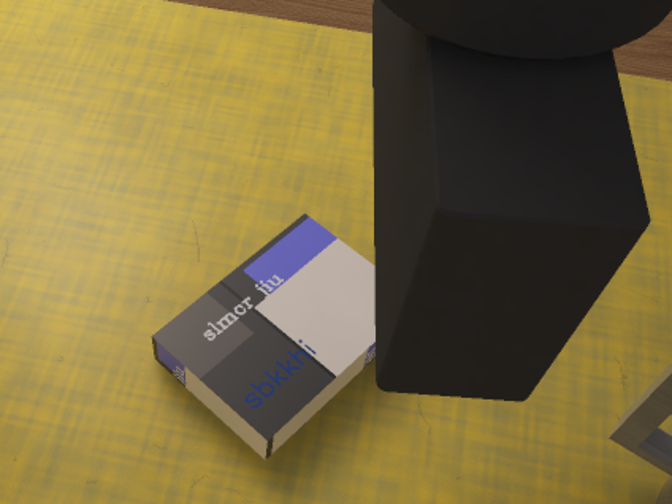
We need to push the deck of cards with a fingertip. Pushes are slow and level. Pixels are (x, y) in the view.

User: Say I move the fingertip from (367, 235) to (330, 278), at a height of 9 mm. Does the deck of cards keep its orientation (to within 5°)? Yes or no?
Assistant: Yes
